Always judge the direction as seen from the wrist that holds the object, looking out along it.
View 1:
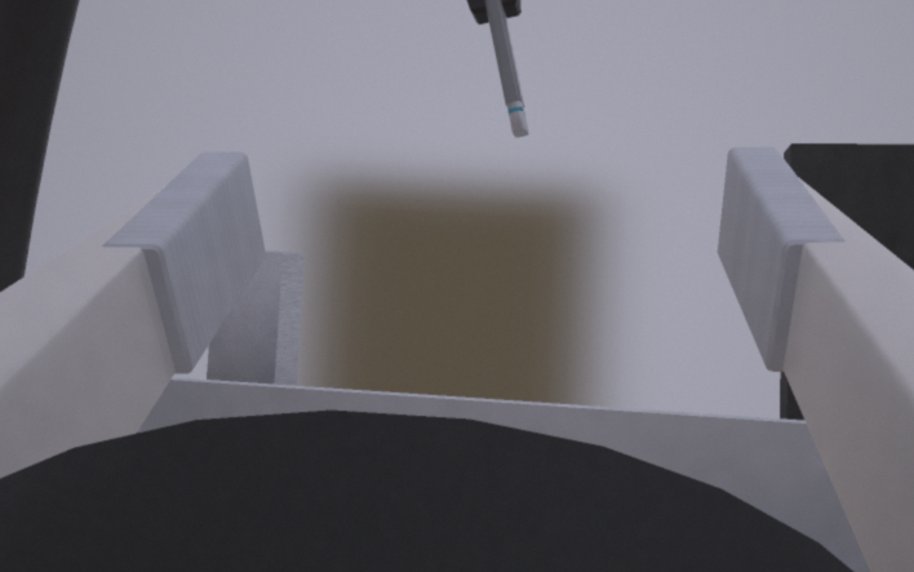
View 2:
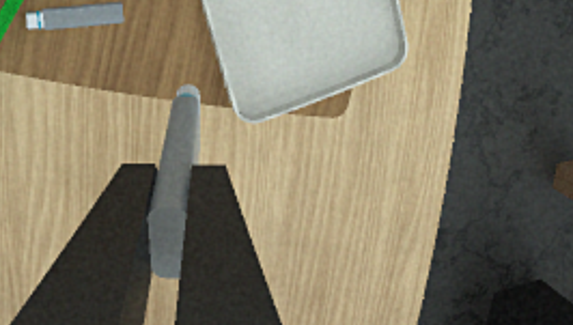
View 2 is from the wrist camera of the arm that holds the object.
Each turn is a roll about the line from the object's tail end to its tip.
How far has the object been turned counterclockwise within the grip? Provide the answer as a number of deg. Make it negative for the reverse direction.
+0.1
